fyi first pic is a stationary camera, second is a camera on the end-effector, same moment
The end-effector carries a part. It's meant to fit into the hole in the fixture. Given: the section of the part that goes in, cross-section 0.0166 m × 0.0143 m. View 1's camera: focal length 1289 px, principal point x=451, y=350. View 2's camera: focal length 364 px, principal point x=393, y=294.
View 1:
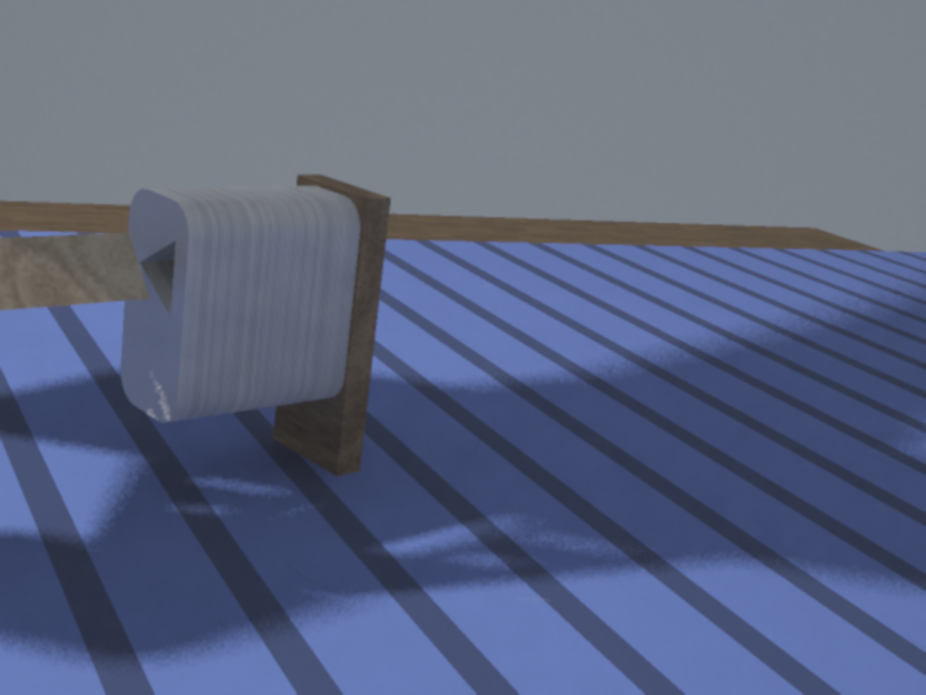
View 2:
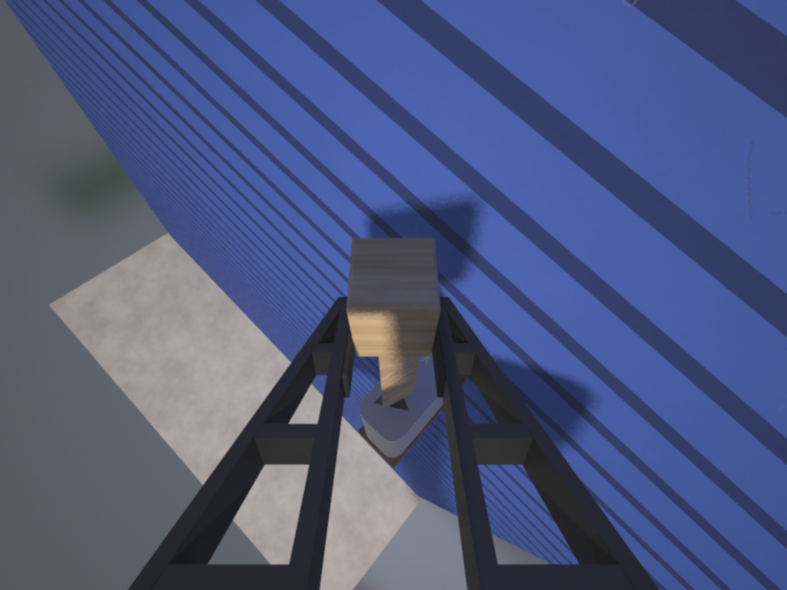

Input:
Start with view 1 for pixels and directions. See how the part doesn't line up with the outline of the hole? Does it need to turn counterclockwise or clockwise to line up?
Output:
clockwise
